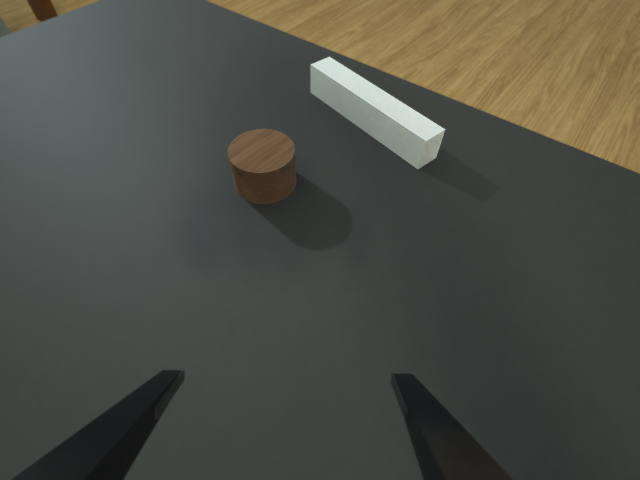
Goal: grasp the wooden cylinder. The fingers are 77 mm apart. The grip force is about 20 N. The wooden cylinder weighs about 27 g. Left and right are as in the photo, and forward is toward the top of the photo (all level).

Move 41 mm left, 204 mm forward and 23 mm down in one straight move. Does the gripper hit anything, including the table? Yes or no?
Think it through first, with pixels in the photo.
Path of the gripper's tip: (287, 375) to (247, 105)
Height above the table: 53 mm to 30 mm
Nothing is in the way.
Answer: No

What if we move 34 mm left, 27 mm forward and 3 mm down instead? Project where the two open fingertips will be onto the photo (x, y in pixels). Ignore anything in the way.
(118, 311) and (301, 314)

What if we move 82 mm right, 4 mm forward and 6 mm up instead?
(406, 358) and (612, 361)

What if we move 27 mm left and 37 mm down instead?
(146, 401) and (318, 403)

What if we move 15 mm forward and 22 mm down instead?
(204, 356) and (379, 359)

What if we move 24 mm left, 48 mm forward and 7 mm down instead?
(158, 273) and (325, 276)

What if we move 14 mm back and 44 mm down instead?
(204, 438) and (378, 441)

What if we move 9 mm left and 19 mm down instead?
(174, 389) and (362, 391)

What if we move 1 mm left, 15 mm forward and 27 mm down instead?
(204, 361) and (374, 363)
